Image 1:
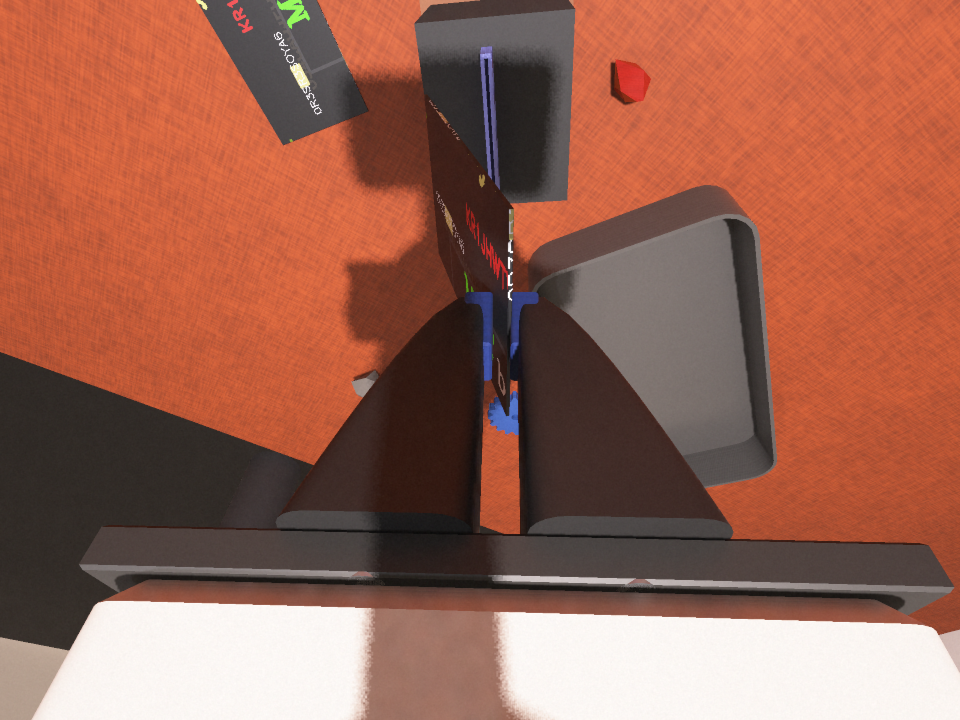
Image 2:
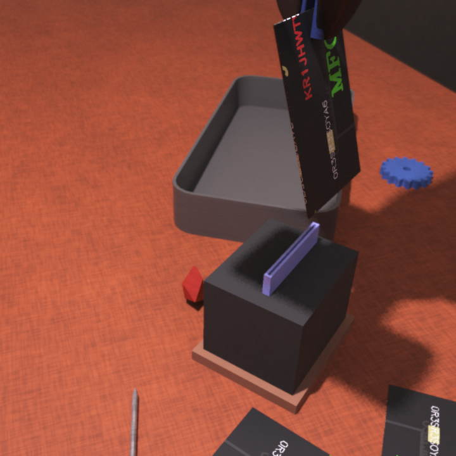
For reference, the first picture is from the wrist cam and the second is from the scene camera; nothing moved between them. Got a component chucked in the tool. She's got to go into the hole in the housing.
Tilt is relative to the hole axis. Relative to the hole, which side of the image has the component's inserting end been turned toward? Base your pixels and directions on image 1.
Left

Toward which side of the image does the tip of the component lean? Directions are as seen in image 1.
Left

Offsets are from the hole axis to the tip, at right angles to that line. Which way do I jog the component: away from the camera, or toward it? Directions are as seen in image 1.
toward

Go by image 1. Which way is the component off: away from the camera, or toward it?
away

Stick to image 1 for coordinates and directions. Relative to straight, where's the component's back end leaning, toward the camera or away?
It's leaning toward the camera.

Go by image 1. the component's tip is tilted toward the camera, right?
no

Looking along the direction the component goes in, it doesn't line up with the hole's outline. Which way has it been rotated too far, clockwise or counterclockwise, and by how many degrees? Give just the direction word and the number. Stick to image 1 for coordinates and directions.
clockwise 3.2

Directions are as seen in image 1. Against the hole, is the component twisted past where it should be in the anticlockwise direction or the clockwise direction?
clockwise
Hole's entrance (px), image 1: (490, 136)
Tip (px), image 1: (433, 182)
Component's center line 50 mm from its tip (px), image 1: (468, 251)
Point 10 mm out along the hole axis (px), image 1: (490, 145)
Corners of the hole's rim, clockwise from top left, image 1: (484, 61), (487, 61), (496, 199), (493, 199)
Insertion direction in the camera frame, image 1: [0.04, -0.67, 0.74]
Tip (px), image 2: (336, 193)
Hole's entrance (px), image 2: (293, 248)
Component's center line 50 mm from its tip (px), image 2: (320, 93)
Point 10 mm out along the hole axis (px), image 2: (295, 233)
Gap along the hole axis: 41.5 mm
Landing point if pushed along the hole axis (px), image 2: (325, 260)
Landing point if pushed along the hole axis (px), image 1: (444, 141)
